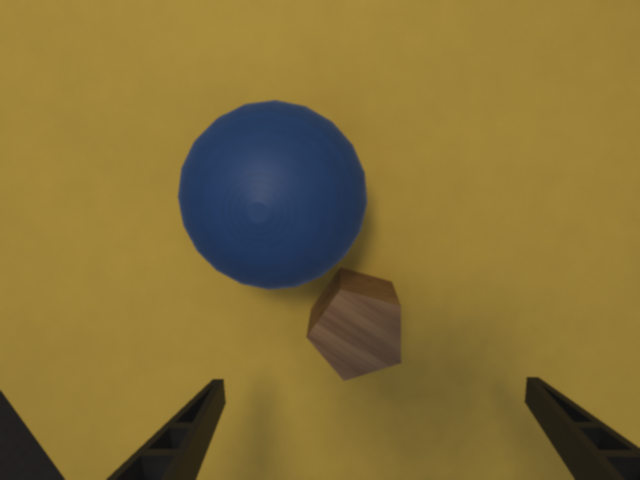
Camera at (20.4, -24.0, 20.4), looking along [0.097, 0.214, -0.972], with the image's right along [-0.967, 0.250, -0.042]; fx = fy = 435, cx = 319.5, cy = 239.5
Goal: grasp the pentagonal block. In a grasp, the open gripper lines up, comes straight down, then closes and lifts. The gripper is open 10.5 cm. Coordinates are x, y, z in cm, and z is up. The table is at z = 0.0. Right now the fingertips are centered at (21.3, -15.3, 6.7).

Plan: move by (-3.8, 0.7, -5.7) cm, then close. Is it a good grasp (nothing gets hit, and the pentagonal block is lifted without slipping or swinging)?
No.

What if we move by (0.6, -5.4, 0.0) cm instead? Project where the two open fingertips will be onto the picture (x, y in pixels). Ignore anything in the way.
(159, 253) and (482, 246)

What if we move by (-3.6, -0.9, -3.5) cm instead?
(320, 309) and (575, 305)

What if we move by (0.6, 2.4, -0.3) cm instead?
(230, 445) and (514, 446)
